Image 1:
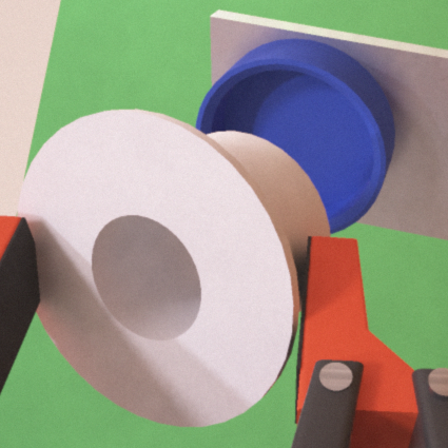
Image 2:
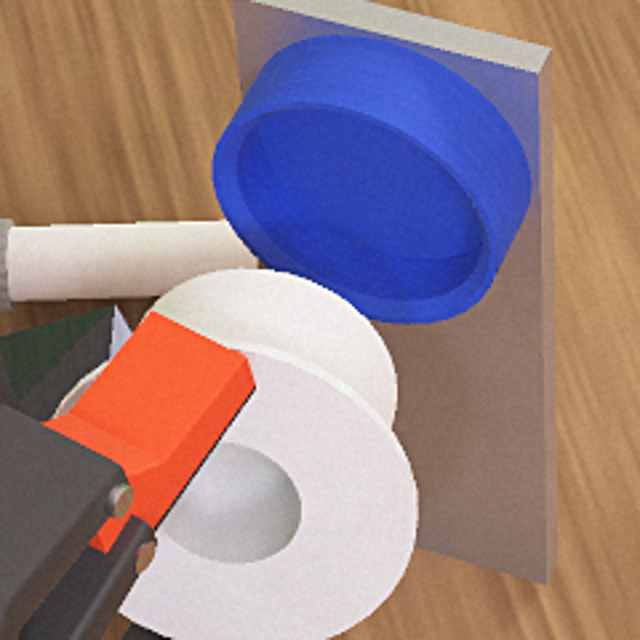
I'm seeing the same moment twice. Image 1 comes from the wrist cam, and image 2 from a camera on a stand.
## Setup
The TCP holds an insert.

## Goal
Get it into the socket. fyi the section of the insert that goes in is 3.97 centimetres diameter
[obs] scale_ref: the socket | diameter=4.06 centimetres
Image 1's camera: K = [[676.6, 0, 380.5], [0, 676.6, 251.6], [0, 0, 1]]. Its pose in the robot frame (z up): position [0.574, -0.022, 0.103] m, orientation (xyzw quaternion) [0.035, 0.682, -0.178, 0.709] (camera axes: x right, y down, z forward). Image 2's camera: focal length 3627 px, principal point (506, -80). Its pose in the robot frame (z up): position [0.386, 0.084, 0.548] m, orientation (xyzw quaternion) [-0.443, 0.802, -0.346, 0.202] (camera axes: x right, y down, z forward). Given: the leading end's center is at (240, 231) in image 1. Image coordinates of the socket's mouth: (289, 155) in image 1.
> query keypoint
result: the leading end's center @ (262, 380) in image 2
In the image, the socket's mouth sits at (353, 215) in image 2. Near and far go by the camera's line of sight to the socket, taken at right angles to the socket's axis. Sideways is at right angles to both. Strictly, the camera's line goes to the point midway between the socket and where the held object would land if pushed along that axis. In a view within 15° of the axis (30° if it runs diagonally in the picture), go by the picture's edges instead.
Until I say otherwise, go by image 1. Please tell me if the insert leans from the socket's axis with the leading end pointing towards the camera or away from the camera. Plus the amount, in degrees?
6 degrees away
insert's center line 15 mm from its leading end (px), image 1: (194, 254)
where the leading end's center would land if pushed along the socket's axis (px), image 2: (353, 215)
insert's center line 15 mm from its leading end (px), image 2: (243, 443)
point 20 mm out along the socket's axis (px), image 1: (263, 195)
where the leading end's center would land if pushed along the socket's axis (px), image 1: (288, 155)
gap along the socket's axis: 34.7 mm
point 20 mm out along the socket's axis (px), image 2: (302, 309)
